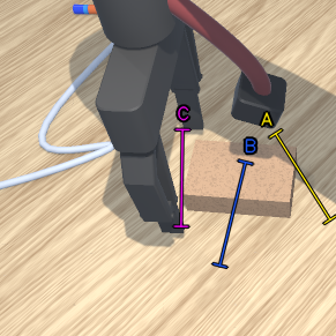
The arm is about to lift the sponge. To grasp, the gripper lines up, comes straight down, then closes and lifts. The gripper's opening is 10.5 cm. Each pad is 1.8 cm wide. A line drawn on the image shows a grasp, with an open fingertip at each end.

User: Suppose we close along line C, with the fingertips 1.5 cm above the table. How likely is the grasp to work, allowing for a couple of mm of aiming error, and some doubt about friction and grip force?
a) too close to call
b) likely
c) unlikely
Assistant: c
